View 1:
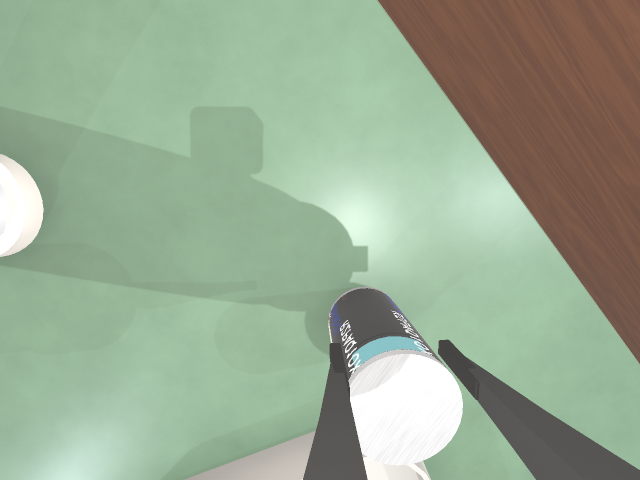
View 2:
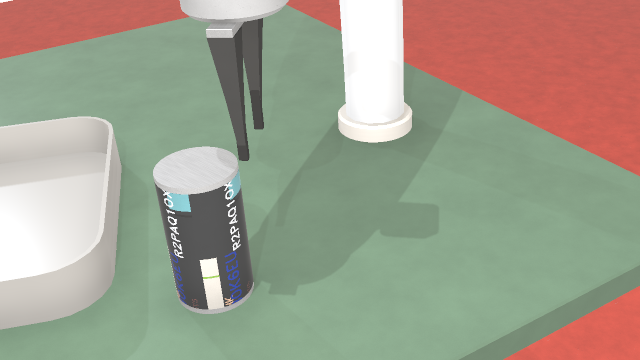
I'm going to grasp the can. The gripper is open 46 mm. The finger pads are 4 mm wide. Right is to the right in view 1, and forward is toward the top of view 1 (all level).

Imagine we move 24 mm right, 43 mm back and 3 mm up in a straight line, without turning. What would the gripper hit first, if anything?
Nothing
